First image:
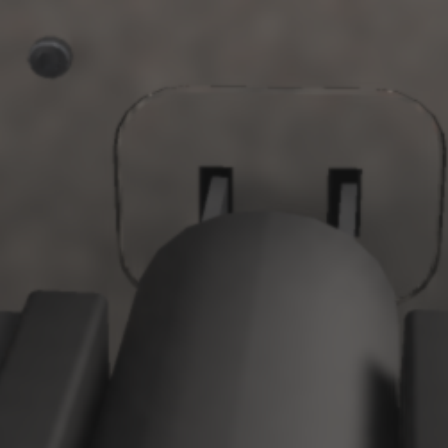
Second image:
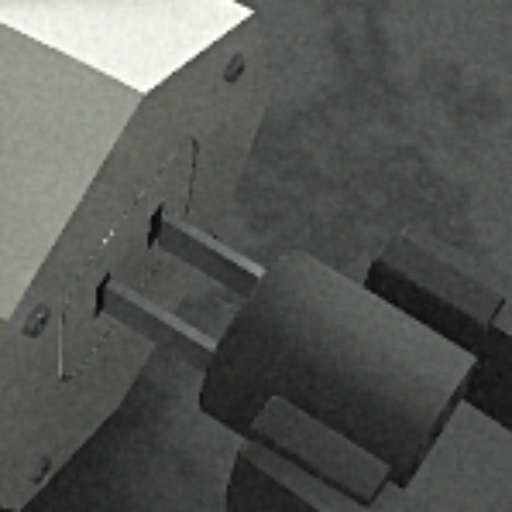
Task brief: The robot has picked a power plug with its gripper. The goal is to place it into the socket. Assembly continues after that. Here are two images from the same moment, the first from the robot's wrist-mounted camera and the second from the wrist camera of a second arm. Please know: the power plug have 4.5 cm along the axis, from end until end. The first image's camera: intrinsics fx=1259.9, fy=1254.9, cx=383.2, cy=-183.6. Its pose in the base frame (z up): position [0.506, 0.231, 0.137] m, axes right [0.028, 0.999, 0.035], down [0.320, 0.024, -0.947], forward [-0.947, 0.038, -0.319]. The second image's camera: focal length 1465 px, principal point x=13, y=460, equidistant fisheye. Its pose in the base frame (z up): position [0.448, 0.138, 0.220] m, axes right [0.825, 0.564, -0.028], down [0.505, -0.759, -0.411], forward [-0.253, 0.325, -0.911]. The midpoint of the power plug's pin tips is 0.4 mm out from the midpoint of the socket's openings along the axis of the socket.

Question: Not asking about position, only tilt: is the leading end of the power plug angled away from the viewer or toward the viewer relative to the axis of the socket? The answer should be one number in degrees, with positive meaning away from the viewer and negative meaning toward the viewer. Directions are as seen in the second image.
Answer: 1

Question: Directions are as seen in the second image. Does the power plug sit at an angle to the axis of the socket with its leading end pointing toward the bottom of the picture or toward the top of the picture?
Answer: up

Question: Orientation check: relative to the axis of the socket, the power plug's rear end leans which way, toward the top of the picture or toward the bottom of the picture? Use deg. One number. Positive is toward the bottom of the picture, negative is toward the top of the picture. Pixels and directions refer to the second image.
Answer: 2
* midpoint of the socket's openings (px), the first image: x=280, y=202
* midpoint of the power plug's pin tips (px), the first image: x=284, y=205
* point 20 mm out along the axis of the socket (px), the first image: x=268, y=346
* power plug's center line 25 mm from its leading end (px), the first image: x=256, y=396
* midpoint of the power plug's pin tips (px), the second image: x=133, y=259
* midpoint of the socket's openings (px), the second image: x=129, y=260
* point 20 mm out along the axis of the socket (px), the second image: x=263, y=335
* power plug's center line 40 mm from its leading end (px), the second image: x=399, y=424
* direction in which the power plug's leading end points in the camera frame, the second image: [-0.80, -0.54, 0.26]
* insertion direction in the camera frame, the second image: [-0.83, -0.51, 0.25]
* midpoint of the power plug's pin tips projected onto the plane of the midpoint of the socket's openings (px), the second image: x=130, y=258
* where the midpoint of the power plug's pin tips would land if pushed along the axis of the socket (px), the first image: x=284, y=202

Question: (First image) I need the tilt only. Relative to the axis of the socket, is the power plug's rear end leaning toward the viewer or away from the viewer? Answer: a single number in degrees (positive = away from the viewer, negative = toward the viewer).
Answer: 0
